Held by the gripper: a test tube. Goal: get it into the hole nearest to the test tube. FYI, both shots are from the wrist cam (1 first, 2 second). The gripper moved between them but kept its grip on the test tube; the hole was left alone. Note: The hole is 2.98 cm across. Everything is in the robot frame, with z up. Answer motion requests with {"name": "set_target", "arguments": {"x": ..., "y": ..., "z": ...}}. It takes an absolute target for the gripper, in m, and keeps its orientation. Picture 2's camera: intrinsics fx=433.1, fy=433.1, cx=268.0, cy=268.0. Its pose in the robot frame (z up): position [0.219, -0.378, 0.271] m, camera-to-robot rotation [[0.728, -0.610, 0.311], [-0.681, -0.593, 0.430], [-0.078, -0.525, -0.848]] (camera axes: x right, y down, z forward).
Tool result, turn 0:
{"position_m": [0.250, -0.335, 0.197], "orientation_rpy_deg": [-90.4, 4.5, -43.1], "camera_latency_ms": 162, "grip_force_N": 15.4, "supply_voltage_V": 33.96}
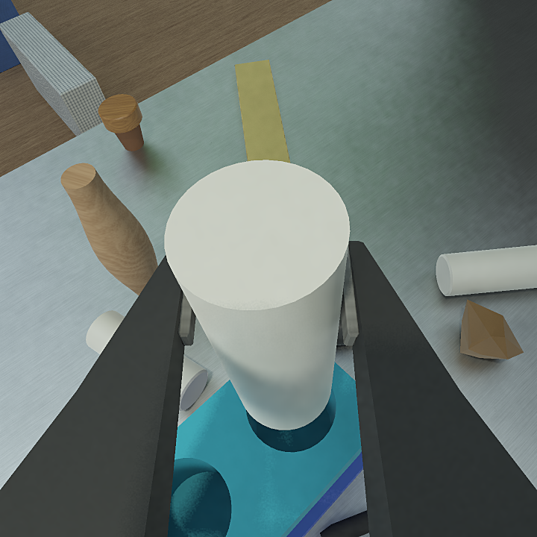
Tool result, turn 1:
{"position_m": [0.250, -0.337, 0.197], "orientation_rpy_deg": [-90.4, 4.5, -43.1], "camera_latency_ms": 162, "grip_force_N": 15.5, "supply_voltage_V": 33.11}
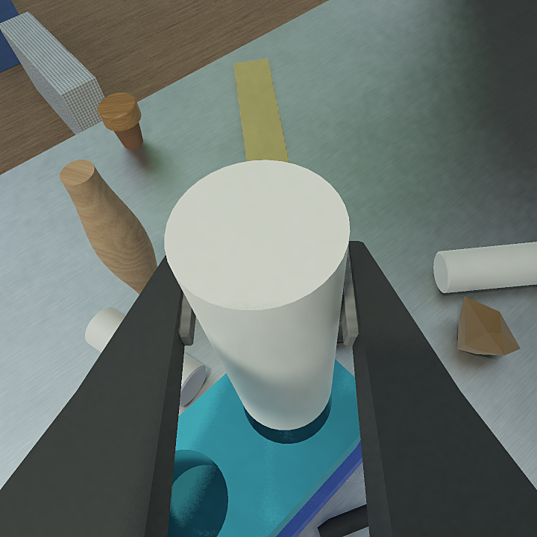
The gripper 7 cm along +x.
{"name": "set_target", "arguments": {"x": 0.320, "y": -0.337, "z": 0.197}}

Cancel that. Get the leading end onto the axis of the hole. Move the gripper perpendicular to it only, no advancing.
{"name": "set_target", "arguments": {"x": 0.250, "y": -0.337, "z": 0.197}}

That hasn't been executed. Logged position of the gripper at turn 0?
[0.250, -0.335, 0.197]
